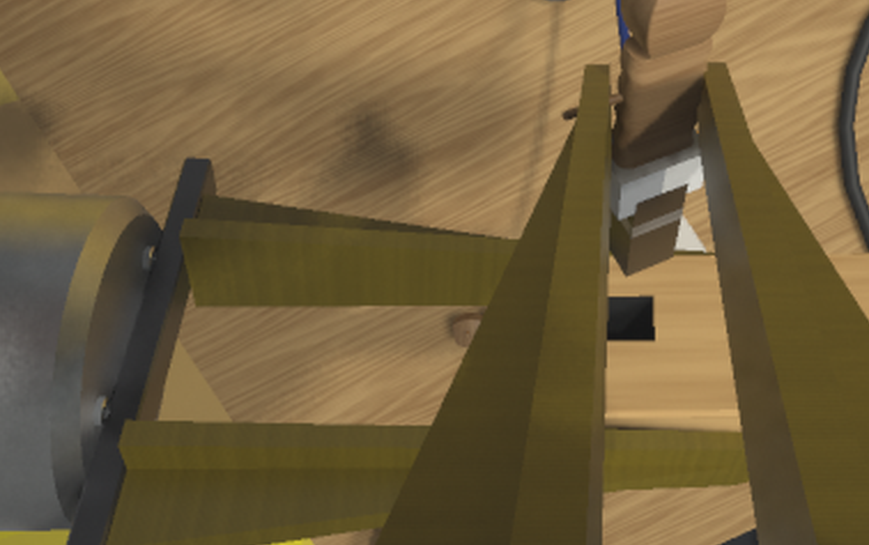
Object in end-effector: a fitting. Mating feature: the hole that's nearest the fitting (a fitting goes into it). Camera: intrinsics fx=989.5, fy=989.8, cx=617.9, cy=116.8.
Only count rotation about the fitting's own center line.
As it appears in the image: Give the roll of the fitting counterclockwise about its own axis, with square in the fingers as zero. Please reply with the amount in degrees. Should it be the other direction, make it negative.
28
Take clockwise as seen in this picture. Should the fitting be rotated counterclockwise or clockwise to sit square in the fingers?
clockwise
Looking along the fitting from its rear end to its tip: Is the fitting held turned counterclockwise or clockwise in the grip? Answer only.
counterclockwise
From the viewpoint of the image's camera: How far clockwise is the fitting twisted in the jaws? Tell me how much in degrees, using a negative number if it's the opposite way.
-28
